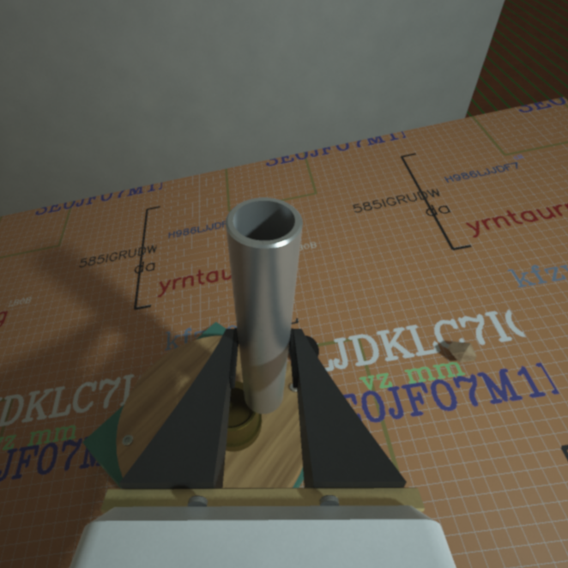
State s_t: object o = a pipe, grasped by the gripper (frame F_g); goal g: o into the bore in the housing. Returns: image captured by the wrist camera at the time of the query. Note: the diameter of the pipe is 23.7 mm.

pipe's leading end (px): [263, 394]
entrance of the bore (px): [231, 404]
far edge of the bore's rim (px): [230, 386]
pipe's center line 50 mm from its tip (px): [263, 355]
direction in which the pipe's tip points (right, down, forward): [-0.01, 0.65, 0.76]
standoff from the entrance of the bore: 8 mm
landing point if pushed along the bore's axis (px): [263, 400]
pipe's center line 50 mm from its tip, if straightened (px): [262, 347]

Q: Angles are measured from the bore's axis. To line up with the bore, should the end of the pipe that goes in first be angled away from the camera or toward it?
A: toward
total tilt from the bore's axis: 5°
